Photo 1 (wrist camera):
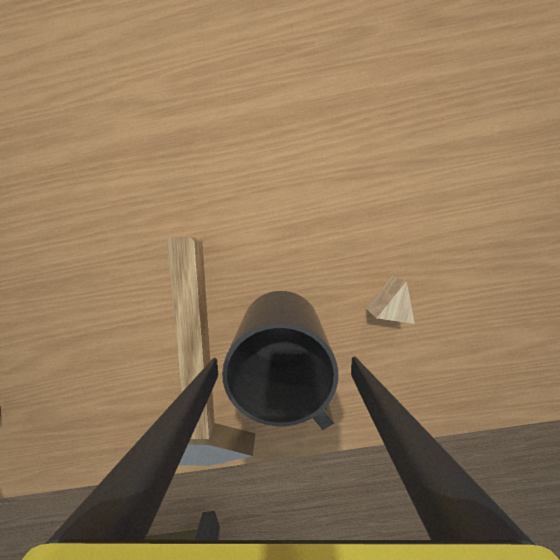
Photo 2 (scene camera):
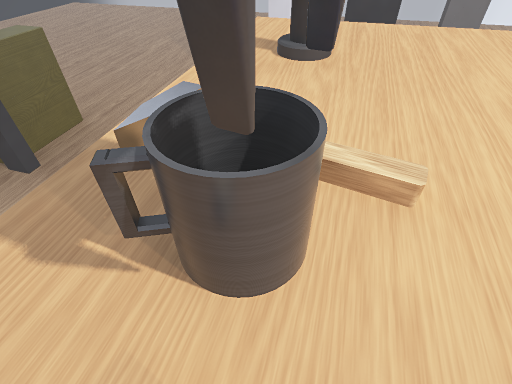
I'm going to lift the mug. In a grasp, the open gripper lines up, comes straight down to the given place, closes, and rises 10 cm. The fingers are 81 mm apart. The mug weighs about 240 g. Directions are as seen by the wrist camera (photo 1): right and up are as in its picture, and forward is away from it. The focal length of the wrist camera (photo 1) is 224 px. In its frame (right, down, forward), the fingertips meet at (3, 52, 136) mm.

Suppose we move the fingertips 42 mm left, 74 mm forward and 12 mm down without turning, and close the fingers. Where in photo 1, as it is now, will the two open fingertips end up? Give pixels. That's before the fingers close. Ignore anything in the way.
(195, 348) and (281, 347)

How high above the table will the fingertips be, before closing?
43 mm

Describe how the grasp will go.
It's held firmly, and lifts cleanly.
